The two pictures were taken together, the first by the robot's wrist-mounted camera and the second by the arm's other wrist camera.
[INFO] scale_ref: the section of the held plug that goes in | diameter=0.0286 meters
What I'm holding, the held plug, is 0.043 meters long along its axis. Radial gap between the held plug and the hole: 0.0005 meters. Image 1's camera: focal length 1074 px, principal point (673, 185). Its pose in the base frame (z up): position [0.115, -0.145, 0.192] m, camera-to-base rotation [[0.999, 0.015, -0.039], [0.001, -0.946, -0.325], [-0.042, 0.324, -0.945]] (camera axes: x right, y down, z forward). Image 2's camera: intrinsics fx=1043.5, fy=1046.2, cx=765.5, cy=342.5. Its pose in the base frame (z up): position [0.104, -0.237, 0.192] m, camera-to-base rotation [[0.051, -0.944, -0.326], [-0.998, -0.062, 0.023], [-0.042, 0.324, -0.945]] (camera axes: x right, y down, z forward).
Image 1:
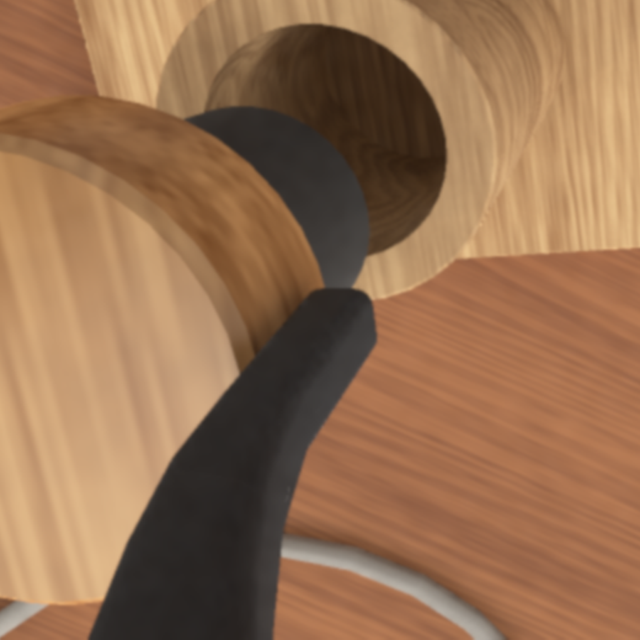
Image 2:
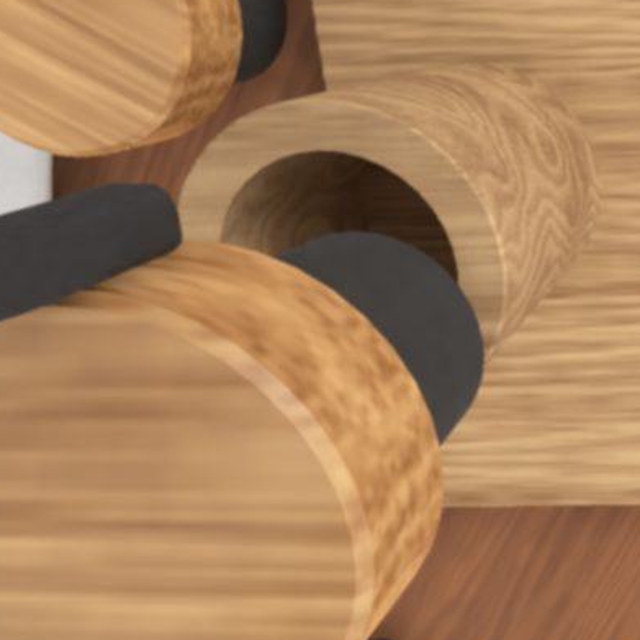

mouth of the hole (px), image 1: (324, 146)
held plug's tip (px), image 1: (255, 220)
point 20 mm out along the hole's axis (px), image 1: (256, 203)
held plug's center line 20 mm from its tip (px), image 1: (163, 281)
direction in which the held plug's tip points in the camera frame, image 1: [0.07, -0.27, 0.96]
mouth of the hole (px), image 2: (339, 272)
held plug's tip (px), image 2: (373, 343)
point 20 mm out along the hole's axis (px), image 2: (256, 322)
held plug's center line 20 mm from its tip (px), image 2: (281, 413)
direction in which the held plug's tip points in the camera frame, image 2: [0.10, -0.35, 0.93]
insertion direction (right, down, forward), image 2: [0.04, -0.32, 0.94]
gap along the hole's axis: 7.4 mm
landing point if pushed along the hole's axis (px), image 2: (397, 323)
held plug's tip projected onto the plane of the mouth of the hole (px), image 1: (280, 198)
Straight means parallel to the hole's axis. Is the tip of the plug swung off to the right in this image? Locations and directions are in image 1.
Yes.
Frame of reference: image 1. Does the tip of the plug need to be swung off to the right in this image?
No.
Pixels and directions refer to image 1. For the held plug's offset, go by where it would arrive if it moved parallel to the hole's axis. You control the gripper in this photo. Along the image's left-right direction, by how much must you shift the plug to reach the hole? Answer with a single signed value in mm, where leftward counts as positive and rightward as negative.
-6.2 mm
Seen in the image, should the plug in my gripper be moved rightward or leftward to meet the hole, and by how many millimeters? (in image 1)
Rightward, 6.2 mm
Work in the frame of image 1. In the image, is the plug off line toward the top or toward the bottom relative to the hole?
Toward the bottom
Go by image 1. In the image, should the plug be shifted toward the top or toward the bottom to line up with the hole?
Toward the top
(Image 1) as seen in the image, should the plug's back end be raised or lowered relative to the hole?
it should be lowered.
